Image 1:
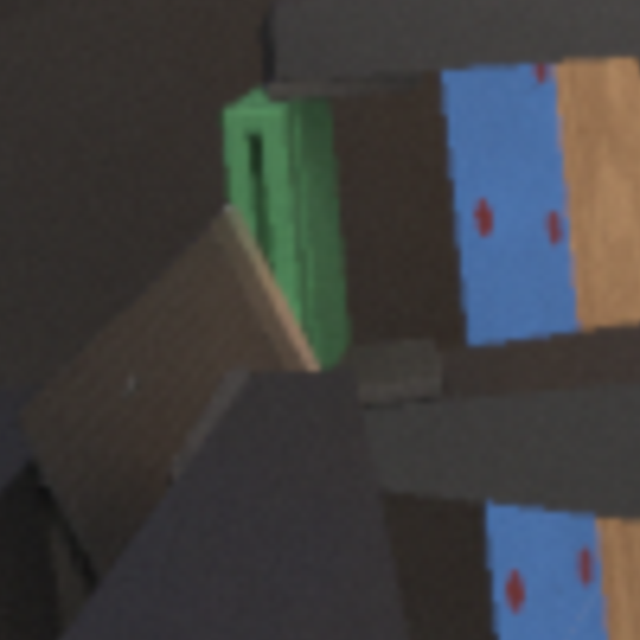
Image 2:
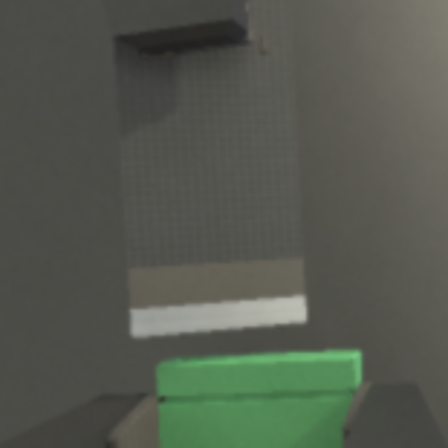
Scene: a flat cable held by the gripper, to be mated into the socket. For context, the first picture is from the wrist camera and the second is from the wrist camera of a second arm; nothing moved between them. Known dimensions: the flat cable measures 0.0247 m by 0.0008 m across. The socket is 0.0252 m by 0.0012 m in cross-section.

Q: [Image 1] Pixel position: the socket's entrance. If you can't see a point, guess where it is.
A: (264, 262)

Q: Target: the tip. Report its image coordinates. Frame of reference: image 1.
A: (291, 320)

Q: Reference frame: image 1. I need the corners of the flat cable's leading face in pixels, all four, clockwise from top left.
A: (229, 209), (236, 205), (352, 429), (344, 432)

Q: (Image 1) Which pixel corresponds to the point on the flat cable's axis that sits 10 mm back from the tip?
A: (271, 351)

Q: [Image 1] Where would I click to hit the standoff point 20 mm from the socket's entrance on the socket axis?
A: (209, 319)

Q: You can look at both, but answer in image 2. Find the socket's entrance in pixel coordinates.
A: (261, 356)

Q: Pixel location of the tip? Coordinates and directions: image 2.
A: (222, 328)

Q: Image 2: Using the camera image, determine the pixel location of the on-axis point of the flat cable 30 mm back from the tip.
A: (211, 128)

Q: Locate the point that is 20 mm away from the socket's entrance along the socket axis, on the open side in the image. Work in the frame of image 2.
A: (255, 228)

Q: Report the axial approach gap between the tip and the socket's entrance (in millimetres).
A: 5 mm

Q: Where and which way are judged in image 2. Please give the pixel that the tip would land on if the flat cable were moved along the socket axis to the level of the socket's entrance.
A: (224, 361)

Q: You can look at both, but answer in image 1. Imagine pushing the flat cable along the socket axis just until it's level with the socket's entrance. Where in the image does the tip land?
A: (302, 306)

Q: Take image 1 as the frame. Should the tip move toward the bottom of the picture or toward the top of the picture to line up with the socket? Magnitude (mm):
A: Up, 4 mm

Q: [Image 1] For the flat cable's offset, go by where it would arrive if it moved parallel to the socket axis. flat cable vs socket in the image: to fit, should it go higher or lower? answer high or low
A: high

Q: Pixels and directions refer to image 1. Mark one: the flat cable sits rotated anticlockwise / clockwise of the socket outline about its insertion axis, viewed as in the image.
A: anticlockwise

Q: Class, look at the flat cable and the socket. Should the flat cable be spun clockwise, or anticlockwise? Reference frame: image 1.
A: clockwise

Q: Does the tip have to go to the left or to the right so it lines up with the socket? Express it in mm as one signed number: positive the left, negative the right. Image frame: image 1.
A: 4

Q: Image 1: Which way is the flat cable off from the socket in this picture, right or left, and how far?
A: Right, 4 mm

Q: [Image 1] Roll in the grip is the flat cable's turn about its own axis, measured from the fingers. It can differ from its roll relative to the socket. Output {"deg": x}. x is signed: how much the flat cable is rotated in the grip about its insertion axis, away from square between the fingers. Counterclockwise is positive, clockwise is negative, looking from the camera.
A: {"deg": 21.9}

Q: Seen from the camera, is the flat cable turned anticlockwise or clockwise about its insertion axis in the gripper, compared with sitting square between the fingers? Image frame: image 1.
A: Anticlockwise

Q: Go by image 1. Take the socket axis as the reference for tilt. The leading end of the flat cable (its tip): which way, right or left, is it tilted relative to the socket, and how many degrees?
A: Left, 2.1°
